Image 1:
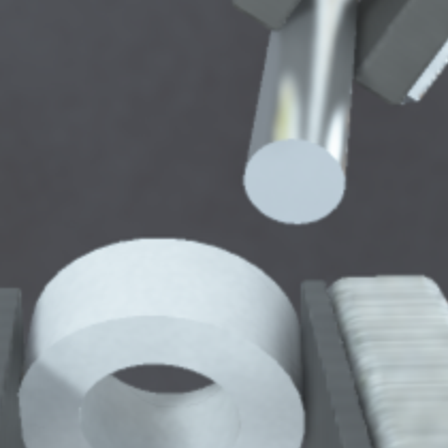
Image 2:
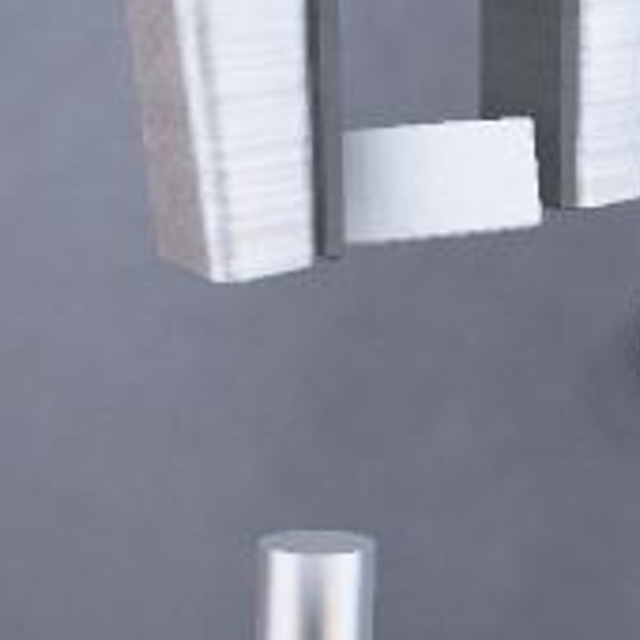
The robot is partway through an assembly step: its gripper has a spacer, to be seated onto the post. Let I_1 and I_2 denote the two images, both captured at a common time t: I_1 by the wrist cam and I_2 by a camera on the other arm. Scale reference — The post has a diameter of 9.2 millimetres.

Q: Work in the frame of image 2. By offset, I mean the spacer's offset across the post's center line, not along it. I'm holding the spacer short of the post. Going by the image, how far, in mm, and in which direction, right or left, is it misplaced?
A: 7.1 mm, right
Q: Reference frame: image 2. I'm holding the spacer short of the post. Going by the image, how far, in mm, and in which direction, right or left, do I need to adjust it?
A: 7.1 mm, left
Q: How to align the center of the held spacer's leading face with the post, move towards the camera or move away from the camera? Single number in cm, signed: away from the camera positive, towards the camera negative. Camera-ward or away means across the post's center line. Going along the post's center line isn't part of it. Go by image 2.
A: -0.45
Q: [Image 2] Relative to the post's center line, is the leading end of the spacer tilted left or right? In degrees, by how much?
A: Right, 7°
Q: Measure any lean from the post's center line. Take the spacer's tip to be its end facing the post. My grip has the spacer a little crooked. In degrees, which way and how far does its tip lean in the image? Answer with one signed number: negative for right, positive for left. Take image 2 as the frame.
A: -7°
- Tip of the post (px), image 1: (294, 182)
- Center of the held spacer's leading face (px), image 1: (165, 340)
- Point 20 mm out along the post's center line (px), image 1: (277, 315)
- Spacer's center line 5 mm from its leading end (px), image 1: (162, 386)
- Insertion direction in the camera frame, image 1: [0.16, -0.52, 0.84]
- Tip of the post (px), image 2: (317, 542)
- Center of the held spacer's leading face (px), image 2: (412, 236)
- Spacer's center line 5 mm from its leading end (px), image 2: (407, 176)
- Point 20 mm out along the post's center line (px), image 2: (323, 291)
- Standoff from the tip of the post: 2.44 cm
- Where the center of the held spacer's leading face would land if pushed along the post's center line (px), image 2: (404, 531)
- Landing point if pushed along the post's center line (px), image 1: (203, 174)
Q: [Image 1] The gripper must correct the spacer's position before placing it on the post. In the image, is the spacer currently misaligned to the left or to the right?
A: To the left
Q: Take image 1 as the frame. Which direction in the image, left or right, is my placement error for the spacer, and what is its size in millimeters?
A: Left, 8.3 mm
